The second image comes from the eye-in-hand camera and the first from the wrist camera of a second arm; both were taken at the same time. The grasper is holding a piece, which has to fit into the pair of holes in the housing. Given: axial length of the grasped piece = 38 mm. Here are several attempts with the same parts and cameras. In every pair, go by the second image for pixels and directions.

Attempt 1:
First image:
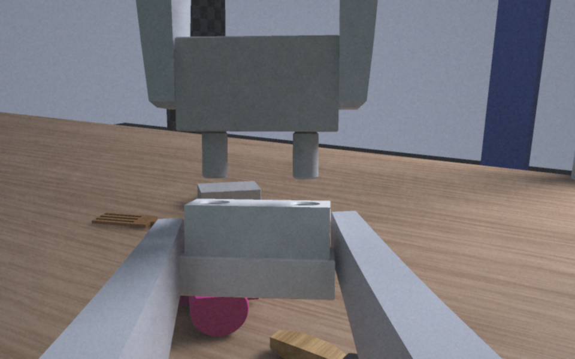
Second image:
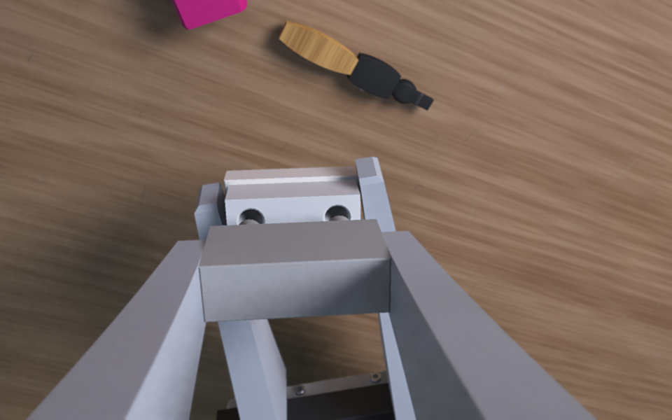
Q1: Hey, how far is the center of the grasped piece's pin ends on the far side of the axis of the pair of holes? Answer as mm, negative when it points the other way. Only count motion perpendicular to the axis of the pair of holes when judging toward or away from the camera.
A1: 0.0

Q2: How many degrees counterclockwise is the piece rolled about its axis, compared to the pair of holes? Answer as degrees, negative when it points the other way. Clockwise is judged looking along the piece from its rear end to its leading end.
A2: 0

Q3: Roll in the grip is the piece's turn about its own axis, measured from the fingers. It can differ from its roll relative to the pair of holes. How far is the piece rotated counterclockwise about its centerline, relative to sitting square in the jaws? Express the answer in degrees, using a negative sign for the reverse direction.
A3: 0
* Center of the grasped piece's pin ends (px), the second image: (294, 228)
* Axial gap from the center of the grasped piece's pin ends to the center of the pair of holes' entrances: 7.1 mm

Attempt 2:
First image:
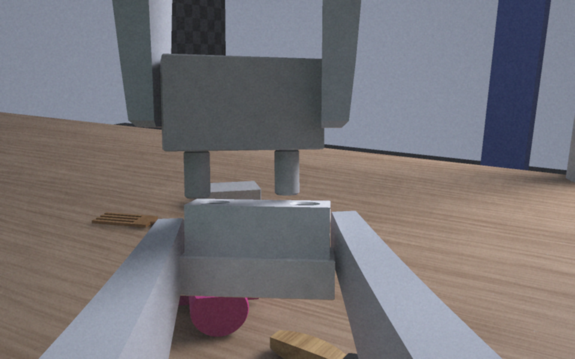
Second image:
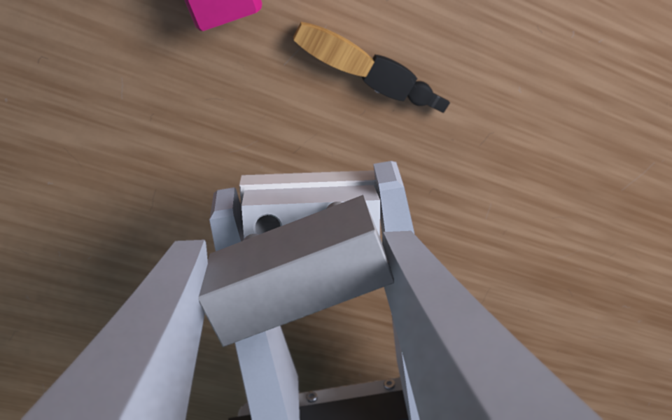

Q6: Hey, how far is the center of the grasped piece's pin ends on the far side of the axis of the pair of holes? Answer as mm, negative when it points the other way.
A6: -0.3

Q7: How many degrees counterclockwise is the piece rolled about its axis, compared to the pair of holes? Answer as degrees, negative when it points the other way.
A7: 20

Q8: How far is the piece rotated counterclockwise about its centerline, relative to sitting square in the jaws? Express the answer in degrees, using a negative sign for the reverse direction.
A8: 20
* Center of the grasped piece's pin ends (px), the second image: (295, 228)
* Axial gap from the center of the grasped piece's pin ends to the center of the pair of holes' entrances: 1.9 mm

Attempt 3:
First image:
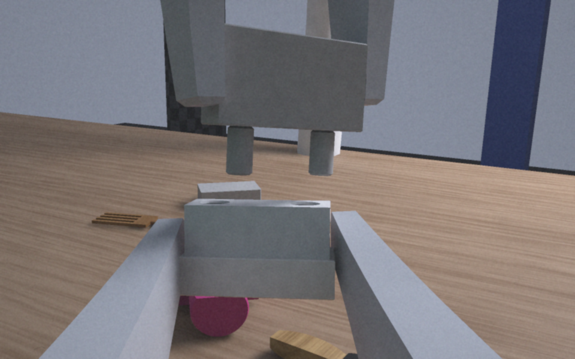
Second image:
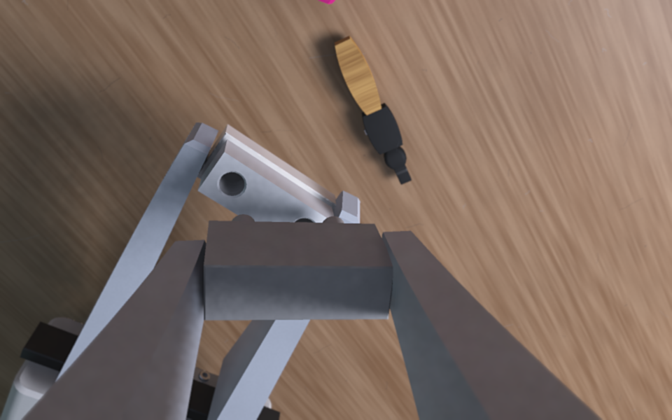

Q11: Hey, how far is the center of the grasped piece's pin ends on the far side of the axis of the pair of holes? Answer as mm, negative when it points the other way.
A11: 2.8

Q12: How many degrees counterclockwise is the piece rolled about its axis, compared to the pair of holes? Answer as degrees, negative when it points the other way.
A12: 32

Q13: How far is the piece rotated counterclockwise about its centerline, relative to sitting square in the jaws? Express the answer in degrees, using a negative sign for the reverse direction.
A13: -6
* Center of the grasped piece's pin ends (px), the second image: (288, 225)
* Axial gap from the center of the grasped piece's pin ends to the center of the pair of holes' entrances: 8.0 mm

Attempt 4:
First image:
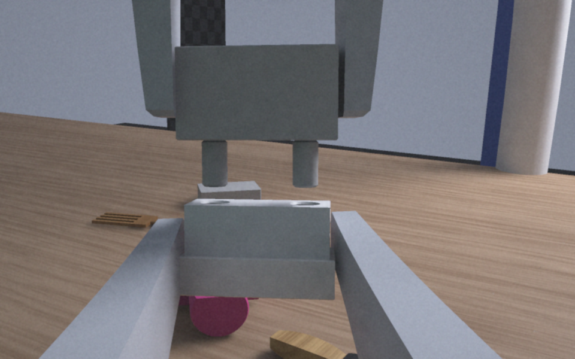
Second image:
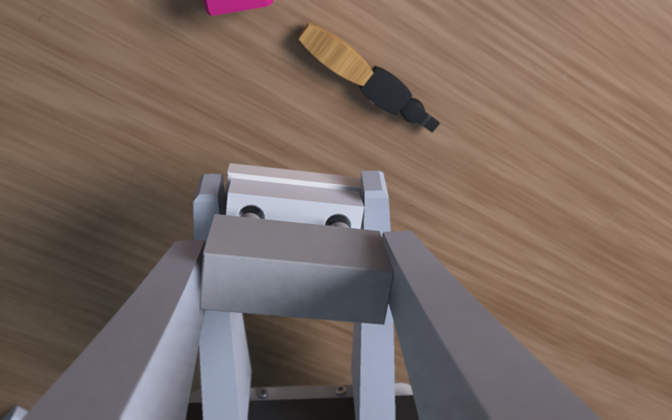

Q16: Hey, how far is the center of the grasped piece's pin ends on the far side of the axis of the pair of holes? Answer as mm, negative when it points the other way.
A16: 0.1

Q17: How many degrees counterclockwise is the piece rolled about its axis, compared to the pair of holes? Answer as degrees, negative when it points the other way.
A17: 0

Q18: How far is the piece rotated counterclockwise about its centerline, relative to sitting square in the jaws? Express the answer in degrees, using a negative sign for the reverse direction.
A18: -9
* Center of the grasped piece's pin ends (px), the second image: (294, 228)
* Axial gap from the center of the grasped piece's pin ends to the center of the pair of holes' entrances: 4.7 mm
